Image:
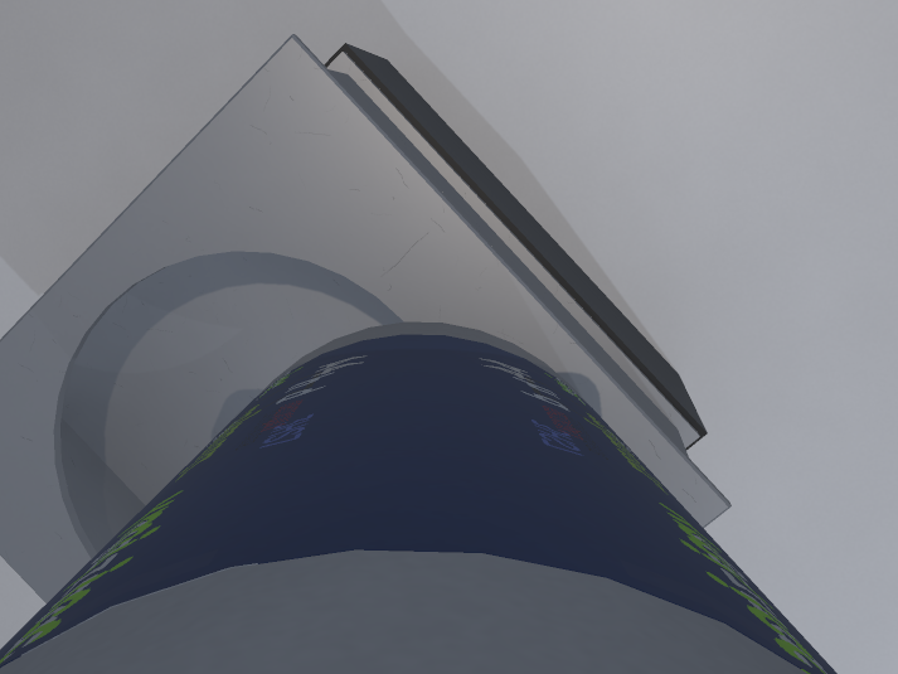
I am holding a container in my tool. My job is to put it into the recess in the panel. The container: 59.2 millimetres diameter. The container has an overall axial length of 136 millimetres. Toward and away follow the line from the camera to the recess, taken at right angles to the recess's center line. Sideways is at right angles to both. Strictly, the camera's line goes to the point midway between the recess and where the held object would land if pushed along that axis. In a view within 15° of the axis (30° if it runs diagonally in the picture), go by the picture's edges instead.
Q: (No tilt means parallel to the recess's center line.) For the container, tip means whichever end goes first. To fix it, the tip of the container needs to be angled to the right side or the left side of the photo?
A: It needs to be angled to the right side.
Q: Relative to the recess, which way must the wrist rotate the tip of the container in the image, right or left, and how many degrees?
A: Right, 4 degrees
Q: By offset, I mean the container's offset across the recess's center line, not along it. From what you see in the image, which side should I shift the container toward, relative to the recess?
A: The left
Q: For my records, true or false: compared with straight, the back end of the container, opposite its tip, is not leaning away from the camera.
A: True
